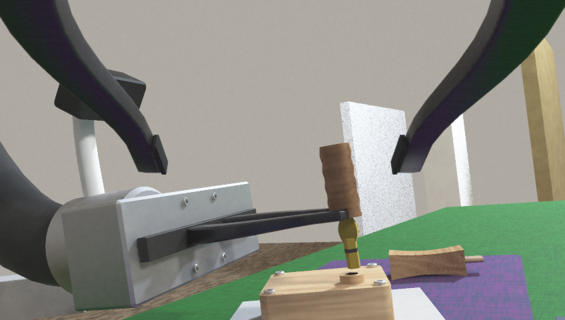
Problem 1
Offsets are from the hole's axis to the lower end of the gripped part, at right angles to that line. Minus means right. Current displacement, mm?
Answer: -1.8 mm
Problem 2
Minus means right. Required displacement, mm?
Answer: 1.8 mm
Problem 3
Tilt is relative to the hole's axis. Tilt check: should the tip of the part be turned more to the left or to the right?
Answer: left
